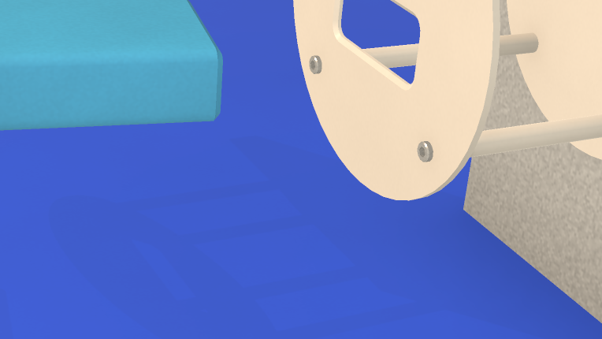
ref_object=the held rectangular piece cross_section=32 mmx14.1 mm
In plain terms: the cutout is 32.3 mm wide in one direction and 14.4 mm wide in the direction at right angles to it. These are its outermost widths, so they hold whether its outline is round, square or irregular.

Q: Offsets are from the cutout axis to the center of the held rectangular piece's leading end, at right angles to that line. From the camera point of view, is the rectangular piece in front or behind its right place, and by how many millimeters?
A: In front, 5 mm
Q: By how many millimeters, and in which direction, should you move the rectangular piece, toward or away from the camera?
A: 5 mm away from the camera
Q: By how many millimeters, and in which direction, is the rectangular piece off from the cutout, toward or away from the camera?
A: 5 mm toward the camera
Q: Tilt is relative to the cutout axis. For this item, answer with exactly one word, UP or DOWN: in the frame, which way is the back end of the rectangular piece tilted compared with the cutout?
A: UP
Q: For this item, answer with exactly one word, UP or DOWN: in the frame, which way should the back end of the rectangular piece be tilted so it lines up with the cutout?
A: DOWN
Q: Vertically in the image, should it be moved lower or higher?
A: Higher
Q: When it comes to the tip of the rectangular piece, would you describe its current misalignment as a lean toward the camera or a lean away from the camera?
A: Toward
